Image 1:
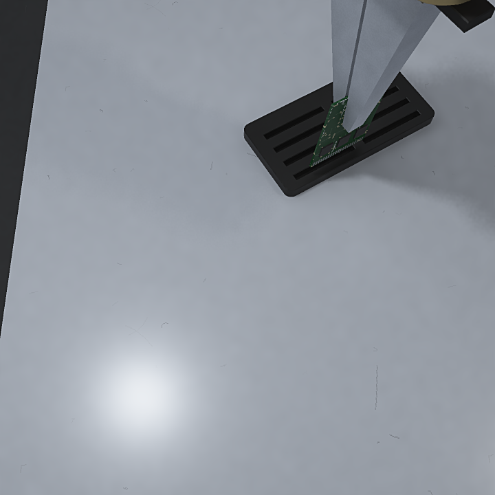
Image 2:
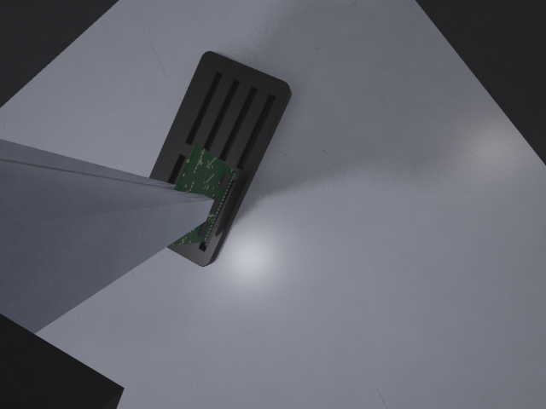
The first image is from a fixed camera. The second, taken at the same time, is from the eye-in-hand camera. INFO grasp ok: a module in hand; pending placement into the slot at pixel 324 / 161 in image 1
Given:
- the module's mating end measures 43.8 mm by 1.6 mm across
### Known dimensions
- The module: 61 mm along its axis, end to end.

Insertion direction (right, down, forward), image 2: [0.20, 0.00, 0.98]
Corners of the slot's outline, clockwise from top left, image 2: (230, 179), (236, 182), (204, 251), (198, 248)
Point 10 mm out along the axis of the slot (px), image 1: (326, 153)
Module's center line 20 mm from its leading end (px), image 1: (344, 133)

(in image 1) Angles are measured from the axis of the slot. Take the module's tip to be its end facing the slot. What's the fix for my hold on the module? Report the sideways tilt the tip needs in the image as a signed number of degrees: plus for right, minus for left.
5°

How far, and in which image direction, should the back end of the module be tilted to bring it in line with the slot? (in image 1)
5° to the left
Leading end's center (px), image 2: (219, 206)

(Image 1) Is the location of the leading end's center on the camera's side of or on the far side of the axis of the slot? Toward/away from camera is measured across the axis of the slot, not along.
Far side

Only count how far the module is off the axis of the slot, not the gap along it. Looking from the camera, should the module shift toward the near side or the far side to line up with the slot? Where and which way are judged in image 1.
Near side
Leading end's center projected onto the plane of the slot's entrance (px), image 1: (334, 158)
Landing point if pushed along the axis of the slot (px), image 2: (224, 206)
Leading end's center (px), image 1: (336, 152)
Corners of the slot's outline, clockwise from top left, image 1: (293, 175), (351, 144), (355, 148), (296, 179)

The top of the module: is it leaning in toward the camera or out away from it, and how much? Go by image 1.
Out away from the camera, 3 degrees
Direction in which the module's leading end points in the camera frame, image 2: [0.14, 0.08, 0.99]
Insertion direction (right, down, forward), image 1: [-0.02, 0.42, 0.91]
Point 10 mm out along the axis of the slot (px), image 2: (210, 216)

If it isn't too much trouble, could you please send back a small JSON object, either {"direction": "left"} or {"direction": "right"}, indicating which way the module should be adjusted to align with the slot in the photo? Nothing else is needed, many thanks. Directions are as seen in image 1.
{"direction": "left"}

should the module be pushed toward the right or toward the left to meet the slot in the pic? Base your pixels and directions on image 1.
toward the left

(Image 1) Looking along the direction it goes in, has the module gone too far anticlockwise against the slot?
Yes

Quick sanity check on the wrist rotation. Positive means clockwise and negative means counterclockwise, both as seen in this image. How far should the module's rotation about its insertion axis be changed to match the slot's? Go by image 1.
3°
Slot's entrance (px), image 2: (217, 215)
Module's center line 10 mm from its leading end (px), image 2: (214, 204)

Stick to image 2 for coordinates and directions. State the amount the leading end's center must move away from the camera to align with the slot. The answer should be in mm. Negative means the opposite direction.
5

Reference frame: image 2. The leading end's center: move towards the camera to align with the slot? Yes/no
No

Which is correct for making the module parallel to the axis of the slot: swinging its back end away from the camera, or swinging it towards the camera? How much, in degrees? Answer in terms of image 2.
Away, 4°
